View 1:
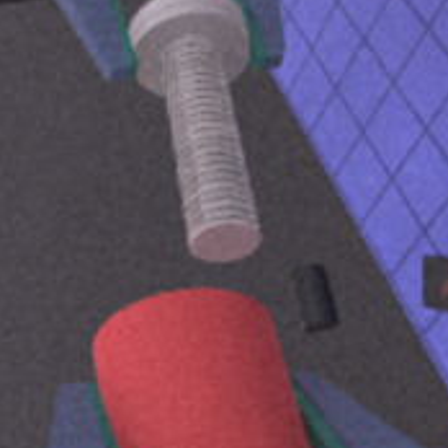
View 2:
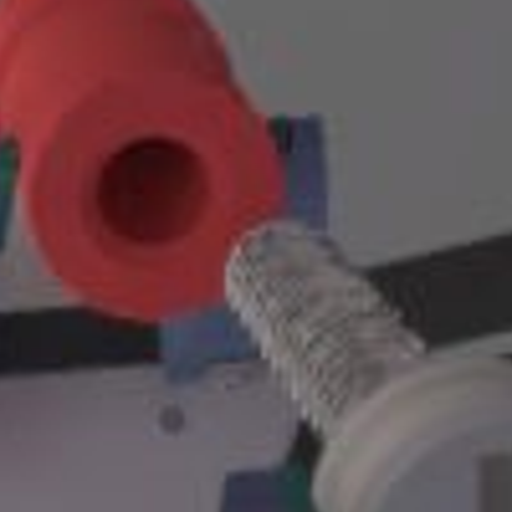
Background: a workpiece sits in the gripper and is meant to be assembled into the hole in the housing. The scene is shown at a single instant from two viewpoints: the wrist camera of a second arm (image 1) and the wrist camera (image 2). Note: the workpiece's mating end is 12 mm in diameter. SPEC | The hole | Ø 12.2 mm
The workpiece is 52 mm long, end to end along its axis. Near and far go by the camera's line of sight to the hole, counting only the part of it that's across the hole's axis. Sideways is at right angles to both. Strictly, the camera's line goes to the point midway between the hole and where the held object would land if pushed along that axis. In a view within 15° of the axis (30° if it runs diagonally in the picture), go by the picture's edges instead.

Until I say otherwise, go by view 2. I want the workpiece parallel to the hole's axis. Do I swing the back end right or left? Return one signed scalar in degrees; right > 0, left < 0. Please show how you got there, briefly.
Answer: Tip at (281, 274)
30 mm back along its center line: (388, 412)
If it were straight, that would be at (364, 414)
The difference has a component of 22.4 px right
At about 12.12 px/mm, that's 22.4 / 12.12 = 1.8 mm
Its back end leans asin(1.8 / 30) = 3° that way, so its tip points left
Answer: -3

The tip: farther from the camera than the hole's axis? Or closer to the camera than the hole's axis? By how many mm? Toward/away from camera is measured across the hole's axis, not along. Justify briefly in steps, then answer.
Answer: View 2: tip at (281, 274), hole at (157, 198)
View 1: tip at (225, 243), hole at (181, 336)
Let g be the gap along the axis, d the offset away from view 2's camera, and s the offset to the right in view 2
s ≈ 7.4 mm
In view 2 it looks 11.8 mm out along the axis: 0.38 g + 0.92 d - 0.04 s = 11.8
In view 1 it looks 13.4 mm out along the axis: 0.88 g + 0.37 d - 0.31 s = 13.4
Solving: g = 14.9 mm, d = 7.0 mm
Answer: 7.0 mm farther
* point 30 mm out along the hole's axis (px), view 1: (148, 186)
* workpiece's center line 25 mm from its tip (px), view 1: (204, 129)
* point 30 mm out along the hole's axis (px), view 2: (212, 314)
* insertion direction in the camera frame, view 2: [-0.10, -0.22, 0.97]
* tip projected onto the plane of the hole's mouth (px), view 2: (248, 219)
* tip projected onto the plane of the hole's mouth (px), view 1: (247, 323)
